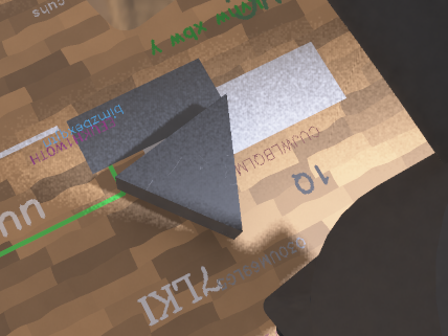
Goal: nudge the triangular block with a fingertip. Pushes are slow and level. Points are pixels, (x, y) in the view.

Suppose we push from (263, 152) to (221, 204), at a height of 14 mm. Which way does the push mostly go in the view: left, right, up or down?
down

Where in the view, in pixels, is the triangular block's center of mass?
(192, 172)

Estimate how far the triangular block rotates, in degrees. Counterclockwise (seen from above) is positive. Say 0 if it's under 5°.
-29
